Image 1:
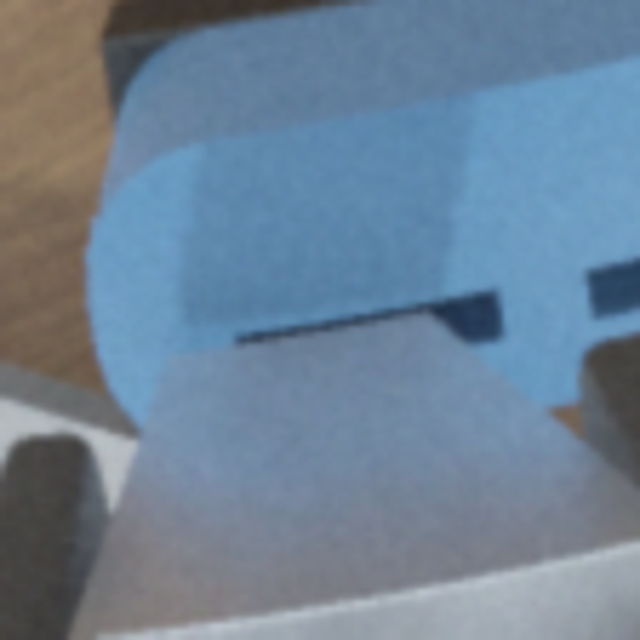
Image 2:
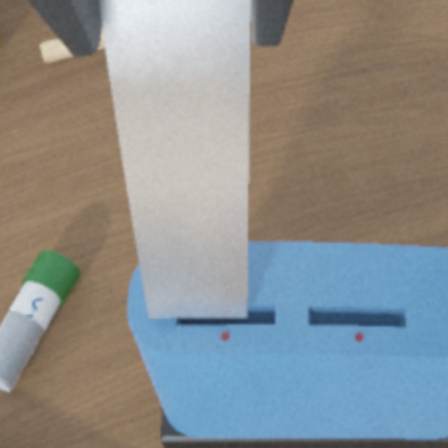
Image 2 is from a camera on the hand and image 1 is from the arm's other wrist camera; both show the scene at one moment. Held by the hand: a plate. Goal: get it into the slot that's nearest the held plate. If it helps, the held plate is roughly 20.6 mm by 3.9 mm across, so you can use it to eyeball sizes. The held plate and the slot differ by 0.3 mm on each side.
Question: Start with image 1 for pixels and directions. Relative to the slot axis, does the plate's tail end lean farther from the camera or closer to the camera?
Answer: closer

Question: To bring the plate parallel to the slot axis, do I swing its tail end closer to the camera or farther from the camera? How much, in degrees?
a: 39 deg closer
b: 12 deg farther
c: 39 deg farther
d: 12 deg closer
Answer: b

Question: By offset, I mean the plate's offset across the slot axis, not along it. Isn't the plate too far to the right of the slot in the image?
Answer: No
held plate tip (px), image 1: (301, 358)
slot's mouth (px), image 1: (371, 339)
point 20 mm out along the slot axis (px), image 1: (394, 424)
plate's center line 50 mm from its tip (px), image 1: (331, 458)
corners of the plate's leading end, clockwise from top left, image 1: (167, 355), (426, 311), (434, 358), (174, 402)
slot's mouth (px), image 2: (225, 315)
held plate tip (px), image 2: (198, 311)
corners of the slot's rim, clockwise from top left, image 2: (176, 306), (275, 305), (275, 324), (175, 325)
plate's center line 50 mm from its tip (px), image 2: (182, 108)
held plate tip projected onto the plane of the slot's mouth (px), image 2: (199, 315)
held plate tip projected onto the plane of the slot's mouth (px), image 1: (300, 351)

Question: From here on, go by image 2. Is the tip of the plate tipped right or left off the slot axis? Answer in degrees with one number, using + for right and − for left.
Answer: -3

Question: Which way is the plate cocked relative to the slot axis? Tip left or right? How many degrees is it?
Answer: left, 3 deg
